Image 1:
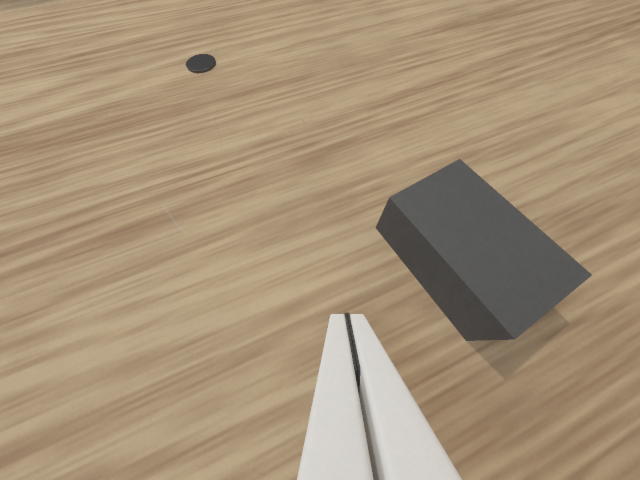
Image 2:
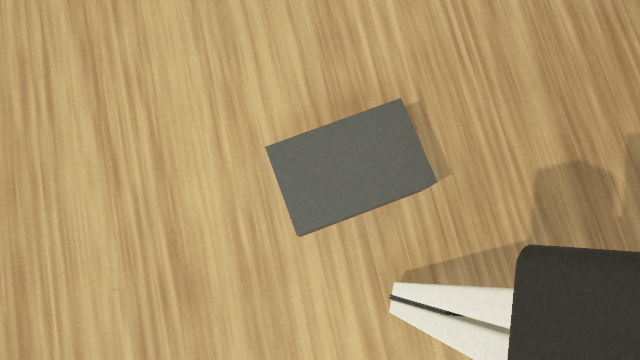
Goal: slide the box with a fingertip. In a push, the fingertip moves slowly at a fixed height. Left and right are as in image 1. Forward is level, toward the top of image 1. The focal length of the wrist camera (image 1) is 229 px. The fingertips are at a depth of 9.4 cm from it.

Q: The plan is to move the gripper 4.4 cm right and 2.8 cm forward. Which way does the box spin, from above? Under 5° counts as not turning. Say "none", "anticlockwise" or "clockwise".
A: none

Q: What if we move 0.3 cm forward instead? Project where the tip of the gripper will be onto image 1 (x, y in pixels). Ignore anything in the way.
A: (346, 321)
